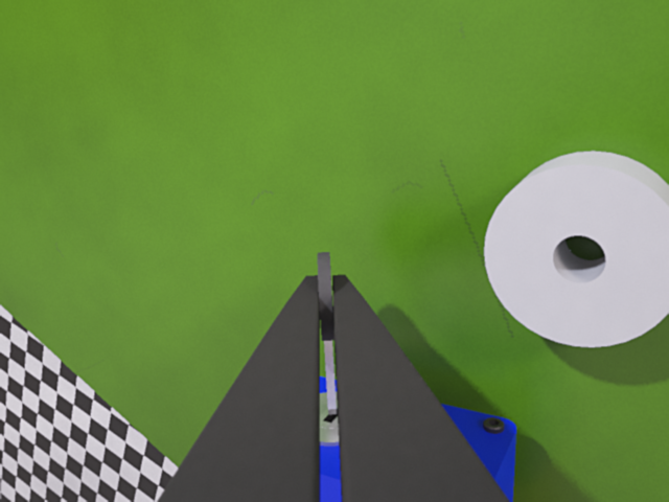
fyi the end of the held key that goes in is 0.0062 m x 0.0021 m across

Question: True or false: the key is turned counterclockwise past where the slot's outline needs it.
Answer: True
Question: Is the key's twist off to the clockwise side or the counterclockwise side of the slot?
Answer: counterclockwise
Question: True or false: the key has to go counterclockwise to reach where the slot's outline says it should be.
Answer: False.
